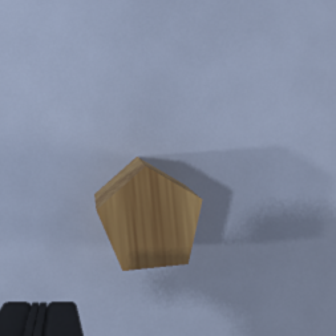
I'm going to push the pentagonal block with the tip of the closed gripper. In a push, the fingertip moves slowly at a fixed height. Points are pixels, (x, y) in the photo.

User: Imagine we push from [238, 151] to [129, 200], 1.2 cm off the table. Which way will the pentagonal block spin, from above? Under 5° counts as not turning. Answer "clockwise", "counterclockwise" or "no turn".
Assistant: counterclockwise
